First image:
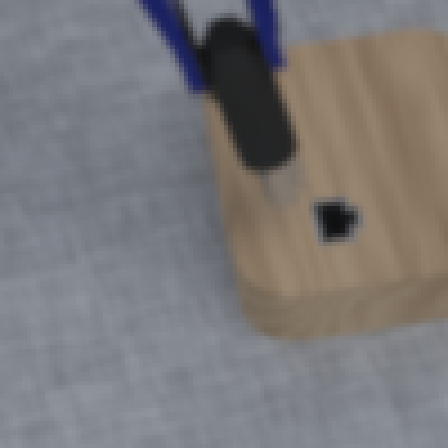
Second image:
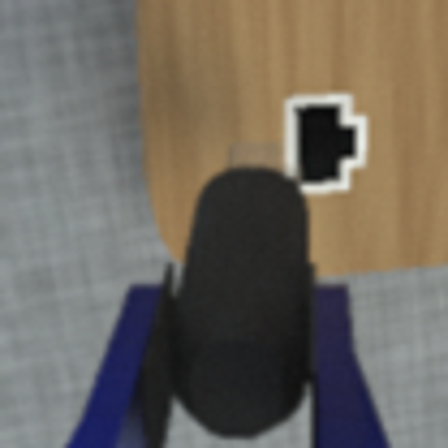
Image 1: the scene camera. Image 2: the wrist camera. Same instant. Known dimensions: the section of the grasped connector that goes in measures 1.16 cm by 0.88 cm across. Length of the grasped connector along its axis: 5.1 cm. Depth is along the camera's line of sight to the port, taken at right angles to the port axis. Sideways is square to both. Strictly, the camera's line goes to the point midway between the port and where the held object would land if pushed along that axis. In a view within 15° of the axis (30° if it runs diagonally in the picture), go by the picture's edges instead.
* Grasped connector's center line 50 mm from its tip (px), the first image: (225, 36)
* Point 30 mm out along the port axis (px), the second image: (373, 226)
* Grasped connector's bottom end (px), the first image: (283, 187)
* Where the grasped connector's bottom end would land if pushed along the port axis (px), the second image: (240, 149)
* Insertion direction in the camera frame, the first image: [-0.02, 0.68, 0.73]
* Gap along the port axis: 13 mm

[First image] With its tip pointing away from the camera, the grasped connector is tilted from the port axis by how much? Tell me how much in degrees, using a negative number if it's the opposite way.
+3

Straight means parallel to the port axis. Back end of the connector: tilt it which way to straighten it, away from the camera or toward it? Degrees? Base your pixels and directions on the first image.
Away from the camera, 3°
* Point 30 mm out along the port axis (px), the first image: (330, 128)

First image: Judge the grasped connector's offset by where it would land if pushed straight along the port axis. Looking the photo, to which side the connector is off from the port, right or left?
Left

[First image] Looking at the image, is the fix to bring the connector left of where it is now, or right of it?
The fix is to bring it right.

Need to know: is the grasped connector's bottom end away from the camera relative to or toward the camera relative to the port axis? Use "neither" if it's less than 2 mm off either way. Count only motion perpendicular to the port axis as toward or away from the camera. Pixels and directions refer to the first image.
neither

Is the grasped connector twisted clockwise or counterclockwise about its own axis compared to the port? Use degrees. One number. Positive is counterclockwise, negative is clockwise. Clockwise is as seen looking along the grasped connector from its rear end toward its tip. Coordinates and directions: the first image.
0
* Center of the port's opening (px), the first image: (333, 220)
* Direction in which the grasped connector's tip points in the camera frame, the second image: [0.00, -0.35, 0.94]

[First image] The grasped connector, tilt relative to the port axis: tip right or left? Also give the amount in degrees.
Right, 12 degrees

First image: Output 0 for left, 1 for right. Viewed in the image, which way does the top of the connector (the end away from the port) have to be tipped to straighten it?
1
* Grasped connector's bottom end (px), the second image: (257, 183)
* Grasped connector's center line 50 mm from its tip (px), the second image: (236, 386)
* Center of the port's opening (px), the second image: (318, 144)
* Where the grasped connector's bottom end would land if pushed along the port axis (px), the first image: (285, 227)

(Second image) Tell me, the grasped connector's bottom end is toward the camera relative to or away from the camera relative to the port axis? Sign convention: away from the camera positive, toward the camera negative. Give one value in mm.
-5

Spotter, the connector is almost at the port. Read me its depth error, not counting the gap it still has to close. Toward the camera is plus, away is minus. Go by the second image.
+5 mm
